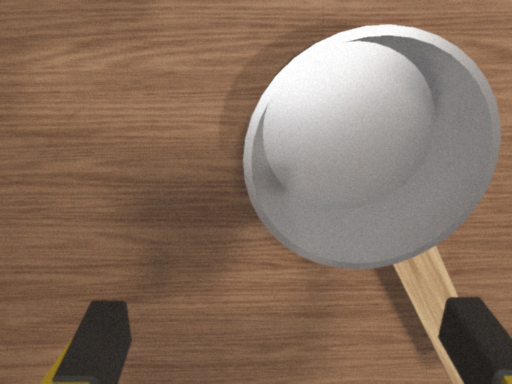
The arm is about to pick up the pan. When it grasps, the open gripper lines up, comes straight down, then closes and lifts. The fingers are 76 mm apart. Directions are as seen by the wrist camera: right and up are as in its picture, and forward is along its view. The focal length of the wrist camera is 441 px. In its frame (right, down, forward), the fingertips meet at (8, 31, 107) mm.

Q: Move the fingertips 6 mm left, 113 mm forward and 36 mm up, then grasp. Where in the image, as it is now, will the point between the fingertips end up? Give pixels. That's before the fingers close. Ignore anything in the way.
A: (258, 181)

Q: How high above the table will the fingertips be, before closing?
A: 24 mm

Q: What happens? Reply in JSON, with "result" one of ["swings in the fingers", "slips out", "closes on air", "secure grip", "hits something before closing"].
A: {"result": "swings in the fingers"}
